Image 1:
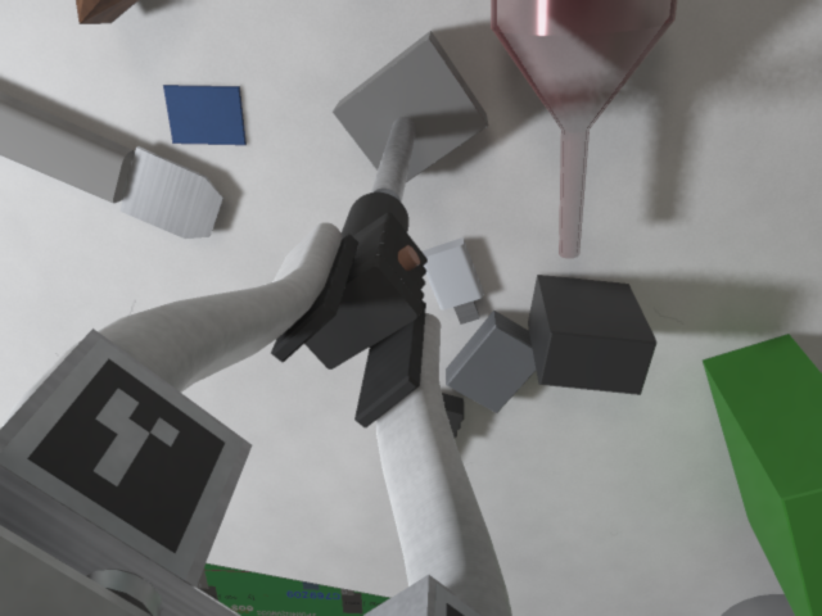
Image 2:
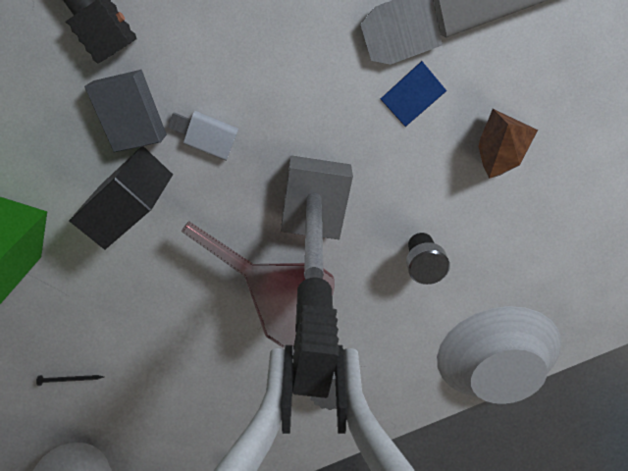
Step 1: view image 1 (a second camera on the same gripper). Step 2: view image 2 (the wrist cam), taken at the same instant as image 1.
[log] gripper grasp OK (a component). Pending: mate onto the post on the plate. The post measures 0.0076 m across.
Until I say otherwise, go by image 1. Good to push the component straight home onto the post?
Yes. It's lined up and straight, so slide it straight on.
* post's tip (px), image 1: [384, 204]
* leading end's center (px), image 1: [378, 220]
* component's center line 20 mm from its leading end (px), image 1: [368, 260]
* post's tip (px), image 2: [313, 274]
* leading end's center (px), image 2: [314, 291]
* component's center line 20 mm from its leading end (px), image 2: [314, 326]
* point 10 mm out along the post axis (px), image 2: [313, 290]
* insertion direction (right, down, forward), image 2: [0.00, -0.51, 0.86]
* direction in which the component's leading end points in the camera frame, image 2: [0.00, -0.50, 0.86]
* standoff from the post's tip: 11 mm
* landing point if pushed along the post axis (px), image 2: [314, 274]
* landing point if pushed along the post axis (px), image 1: [383, 203]
